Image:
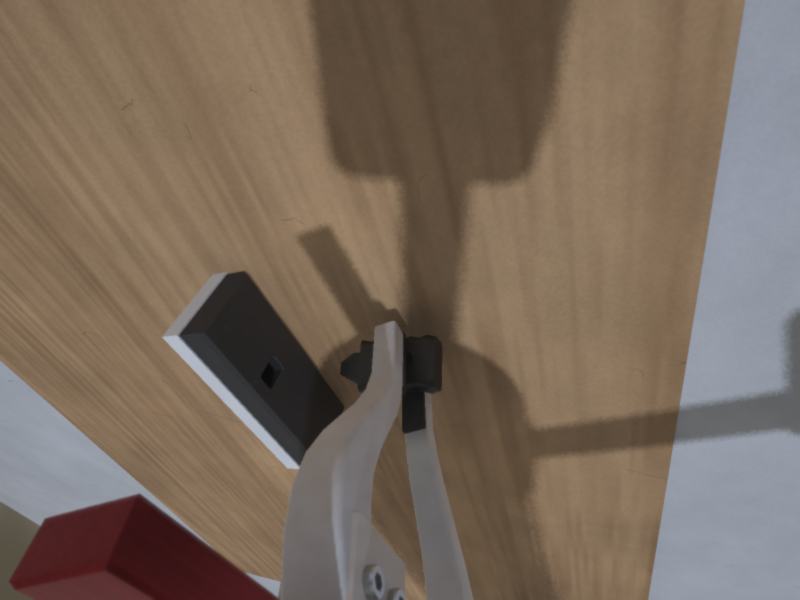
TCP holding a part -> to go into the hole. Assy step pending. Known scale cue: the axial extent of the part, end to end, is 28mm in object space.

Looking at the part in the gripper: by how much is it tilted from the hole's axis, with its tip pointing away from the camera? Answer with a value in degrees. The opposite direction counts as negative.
-8
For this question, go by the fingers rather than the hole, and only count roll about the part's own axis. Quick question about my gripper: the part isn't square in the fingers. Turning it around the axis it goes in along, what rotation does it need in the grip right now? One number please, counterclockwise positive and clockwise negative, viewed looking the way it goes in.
-24°
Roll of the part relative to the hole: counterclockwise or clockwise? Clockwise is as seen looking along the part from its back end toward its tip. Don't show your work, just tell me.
Counterclockwise
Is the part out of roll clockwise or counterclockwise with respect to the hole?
Counterclockwise
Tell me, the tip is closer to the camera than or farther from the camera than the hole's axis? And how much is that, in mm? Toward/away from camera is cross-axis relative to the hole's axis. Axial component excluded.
3.9 mm farther
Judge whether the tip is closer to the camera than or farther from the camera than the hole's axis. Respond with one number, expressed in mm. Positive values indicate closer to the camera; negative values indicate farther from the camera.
-3.9
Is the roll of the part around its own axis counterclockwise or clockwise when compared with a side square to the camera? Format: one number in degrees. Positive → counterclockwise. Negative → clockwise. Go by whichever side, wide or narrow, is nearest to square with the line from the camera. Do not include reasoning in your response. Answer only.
-19
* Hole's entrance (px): (272, 372)
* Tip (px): (342, 369)
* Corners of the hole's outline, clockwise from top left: (273, 355), (283, 368), (271, 389), (260, 376)
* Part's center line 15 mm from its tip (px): (392, 366)
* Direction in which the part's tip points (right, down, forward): [-0.93, 0.10, 0.36]
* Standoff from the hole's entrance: 22.4 mm
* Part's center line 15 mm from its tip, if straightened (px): (389, 367)
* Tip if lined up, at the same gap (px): (334, 369)
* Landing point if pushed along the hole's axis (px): (281, 372)
